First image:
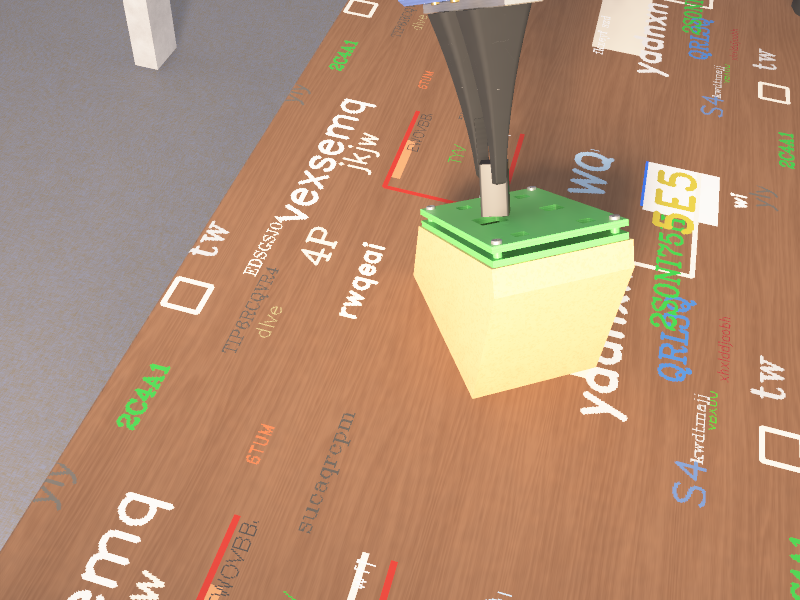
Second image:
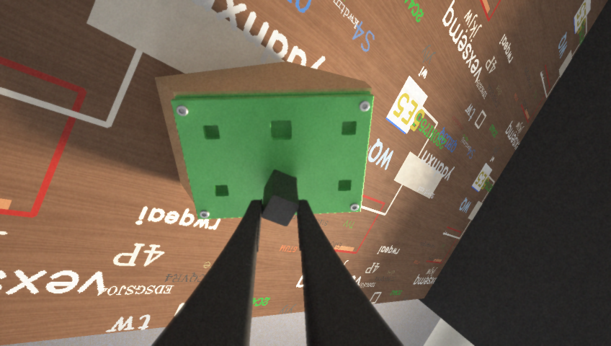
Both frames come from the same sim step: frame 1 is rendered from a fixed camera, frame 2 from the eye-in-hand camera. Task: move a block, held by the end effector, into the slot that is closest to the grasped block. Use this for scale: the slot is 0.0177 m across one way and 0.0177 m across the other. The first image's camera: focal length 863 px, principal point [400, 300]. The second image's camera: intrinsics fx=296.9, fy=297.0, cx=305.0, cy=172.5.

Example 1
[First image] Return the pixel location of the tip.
[495, 213]

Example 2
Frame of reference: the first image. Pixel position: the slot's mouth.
[489, 220]

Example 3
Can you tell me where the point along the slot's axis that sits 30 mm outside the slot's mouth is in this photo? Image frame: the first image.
[485, 170]

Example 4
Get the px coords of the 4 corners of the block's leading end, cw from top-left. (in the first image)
[483, 210], [510, 209], [509, 216], [481, 217]

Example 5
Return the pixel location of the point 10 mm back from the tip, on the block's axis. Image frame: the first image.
[495, 197]

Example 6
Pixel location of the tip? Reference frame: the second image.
[280, 183]

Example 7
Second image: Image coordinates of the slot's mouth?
[283, 188]

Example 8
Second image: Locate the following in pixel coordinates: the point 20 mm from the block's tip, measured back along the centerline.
[280, 200]

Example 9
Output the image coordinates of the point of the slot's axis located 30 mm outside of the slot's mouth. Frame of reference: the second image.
[284, 216]

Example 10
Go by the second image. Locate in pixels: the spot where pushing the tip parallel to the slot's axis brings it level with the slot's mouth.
[280, 181]

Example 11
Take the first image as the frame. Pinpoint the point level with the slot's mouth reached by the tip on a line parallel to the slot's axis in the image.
[496, 217]

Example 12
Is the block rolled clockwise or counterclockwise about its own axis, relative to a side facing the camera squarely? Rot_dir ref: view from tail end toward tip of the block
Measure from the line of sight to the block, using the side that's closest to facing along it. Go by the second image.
Clockwise

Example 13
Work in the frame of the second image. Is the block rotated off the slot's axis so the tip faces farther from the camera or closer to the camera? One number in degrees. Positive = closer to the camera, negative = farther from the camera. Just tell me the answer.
-2

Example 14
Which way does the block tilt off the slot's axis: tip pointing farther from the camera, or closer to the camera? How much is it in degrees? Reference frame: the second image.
2 degrees farther

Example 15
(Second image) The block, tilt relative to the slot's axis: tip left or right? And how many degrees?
0 degrees

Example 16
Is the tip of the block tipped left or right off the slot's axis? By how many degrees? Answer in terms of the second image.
0 degrees

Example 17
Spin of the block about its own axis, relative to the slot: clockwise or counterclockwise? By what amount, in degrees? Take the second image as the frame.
28 degrees clockwise

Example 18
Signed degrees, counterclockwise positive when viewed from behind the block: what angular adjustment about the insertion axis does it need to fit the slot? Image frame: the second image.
+28

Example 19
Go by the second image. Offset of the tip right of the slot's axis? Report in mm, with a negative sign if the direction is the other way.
-2.4

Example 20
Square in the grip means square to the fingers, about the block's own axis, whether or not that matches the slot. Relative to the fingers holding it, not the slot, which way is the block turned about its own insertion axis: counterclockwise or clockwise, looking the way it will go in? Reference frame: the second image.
Clockwise

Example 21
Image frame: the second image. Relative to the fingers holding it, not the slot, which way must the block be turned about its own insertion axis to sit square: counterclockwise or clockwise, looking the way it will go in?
Counterclockwise

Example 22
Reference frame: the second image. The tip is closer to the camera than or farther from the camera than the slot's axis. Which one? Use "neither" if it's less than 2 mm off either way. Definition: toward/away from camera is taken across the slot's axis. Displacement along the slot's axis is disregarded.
Closer
